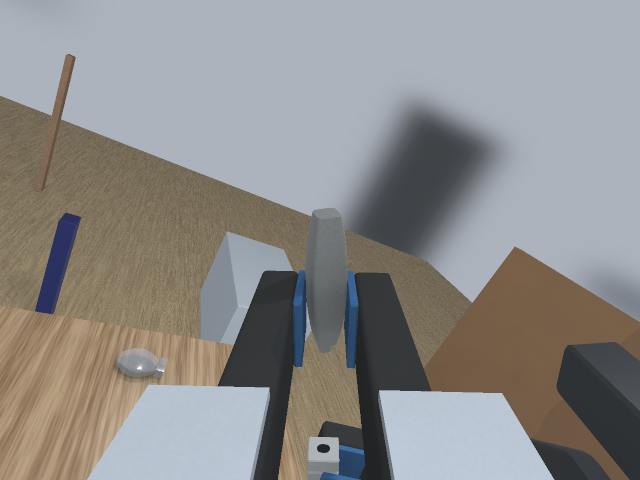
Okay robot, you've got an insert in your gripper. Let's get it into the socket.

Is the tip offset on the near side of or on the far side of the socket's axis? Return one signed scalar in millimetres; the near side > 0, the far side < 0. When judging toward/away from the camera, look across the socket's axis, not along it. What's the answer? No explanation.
0.3
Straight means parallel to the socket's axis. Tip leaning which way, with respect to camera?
Away from the camera.
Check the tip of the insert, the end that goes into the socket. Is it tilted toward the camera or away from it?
Away from it
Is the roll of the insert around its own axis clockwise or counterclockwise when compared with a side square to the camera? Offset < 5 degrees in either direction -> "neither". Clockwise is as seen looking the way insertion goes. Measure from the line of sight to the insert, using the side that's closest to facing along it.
counterclockwise
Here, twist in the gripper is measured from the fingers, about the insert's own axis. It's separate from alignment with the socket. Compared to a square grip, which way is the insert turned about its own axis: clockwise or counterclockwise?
counterclockwise
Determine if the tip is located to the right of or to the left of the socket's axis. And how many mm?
0.0 mm
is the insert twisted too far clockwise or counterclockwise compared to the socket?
counterclockwise
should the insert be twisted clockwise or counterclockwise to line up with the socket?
clockwise
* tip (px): (325, 349)
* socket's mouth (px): (323, 448)
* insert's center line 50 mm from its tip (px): (326, 221)
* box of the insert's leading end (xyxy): [319, 346, 331, 353]
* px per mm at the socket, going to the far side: 2.2
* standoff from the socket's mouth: 49.7 mm
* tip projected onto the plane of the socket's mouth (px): (323, 449)
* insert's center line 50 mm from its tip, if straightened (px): (327, 214)
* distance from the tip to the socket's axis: 0.3 mm
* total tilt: 7 degrees
